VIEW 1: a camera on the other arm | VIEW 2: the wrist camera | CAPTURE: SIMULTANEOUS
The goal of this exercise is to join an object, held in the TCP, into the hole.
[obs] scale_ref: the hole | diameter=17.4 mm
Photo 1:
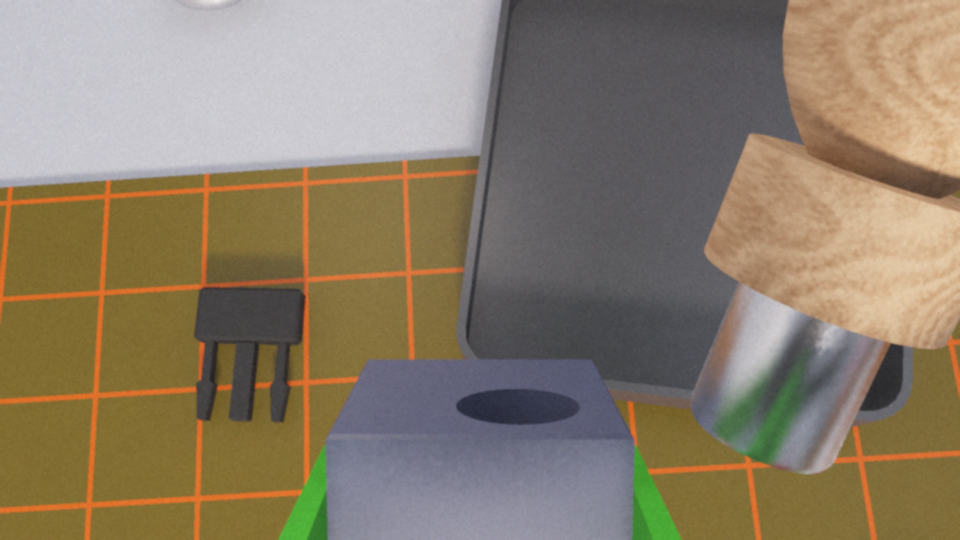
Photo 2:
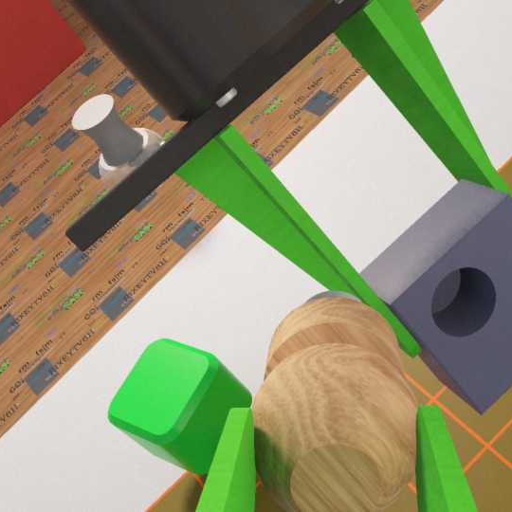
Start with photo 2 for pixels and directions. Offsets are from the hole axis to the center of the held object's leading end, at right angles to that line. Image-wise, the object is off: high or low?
Low
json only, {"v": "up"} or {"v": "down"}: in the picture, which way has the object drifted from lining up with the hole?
{"v": "down"}
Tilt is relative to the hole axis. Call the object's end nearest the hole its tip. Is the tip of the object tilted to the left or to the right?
The tip is tilted to the right.
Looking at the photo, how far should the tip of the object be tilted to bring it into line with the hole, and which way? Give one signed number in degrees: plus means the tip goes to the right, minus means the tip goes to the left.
-19°
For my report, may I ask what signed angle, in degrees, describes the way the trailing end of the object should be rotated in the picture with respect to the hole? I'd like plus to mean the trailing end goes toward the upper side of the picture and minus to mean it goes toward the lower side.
+3°
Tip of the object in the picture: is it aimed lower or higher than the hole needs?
higher
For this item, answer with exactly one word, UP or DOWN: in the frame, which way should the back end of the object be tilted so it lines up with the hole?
UP
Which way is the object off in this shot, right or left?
It's off to the left.
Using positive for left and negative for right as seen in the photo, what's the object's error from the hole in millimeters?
+34.1 mm
